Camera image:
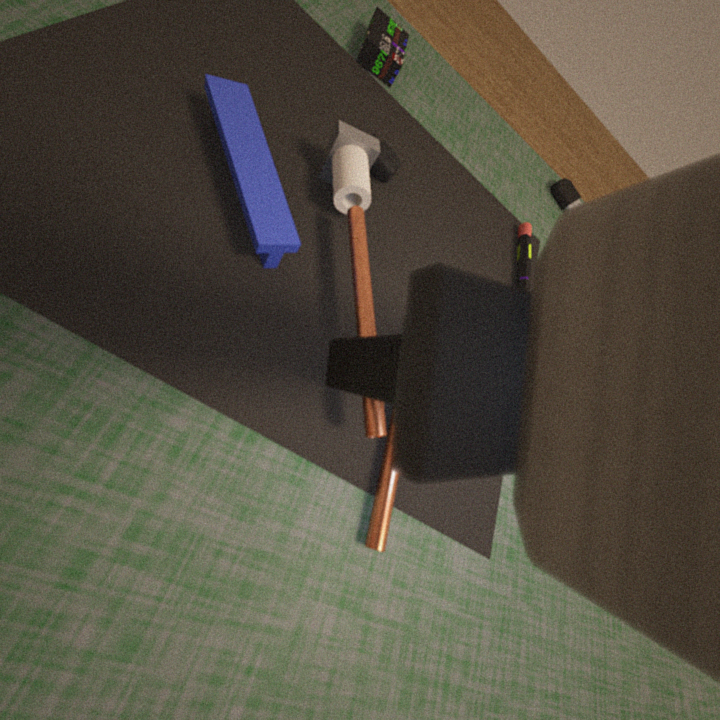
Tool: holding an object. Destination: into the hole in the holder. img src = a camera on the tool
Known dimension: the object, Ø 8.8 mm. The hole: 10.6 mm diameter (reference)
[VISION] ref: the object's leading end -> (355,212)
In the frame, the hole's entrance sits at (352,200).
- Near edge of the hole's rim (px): (351,192)
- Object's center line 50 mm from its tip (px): (363,298)
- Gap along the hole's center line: 10 mm
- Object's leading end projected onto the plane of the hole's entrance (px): (354,196)

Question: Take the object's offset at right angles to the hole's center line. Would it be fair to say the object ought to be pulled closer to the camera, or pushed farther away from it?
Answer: pushed

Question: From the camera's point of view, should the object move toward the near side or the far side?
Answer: Toward the far side.

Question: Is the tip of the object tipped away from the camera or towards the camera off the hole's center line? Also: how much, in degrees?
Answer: Towards, 1°

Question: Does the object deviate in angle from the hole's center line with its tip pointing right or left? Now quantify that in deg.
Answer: Left, 1°
